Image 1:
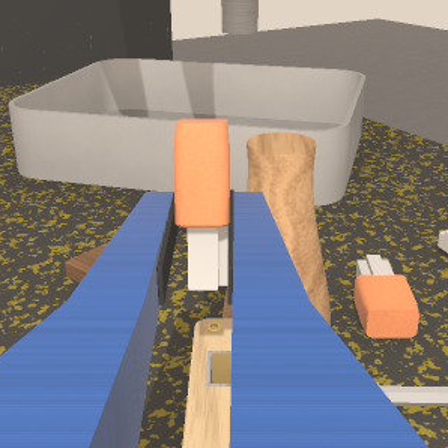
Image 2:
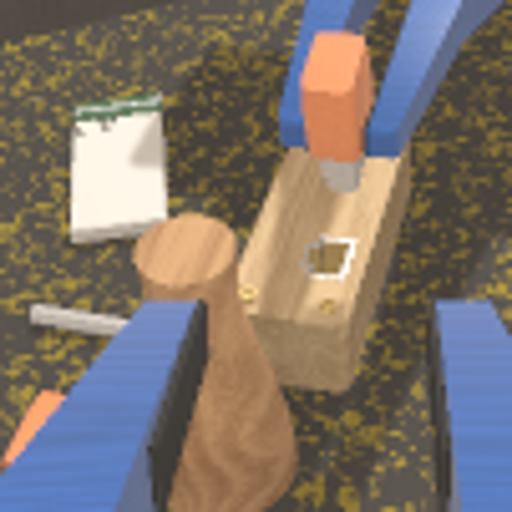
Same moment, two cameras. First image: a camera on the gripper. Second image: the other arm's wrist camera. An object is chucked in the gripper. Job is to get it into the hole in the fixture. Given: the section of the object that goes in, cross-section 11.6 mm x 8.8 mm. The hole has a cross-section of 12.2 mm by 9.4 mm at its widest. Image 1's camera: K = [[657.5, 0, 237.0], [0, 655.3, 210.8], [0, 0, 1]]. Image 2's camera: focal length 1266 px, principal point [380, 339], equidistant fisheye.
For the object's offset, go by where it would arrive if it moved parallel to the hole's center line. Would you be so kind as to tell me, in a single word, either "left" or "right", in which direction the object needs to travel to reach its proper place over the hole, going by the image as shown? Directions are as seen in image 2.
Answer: left

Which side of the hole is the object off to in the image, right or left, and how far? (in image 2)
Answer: Right, 5.0 mm

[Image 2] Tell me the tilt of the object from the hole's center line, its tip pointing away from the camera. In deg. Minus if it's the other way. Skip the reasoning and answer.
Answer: 13

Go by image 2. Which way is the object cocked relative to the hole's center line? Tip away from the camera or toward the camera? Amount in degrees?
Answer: Away, 13°
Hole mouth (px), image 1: [225, 367]
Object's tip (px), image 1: [204, 283]
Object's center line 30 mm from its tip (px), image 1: [203, 153]
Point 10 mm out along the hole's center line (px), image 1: [224, 334]
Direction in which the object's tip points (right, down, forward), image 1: [0.00, 0.98, 0.19]
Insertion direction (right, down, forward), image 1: [0.00, 0.91, 0.41]
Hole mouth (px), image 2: [331, 258]
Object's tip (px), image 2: [348, 172]
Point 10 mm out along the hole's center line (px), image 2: [329, 227]
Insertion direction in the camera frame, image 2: [0.02, 0.68, 0.73]
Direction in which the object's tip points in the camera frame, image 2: [0.06, 0.50, 0.86]
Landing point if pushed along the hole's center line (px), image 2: [351, 254]
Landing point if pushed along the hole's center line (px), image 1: [206, 373]

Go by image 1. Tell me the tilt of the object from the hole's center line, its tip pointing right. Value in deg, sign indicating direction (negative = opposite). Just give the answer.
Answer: 0
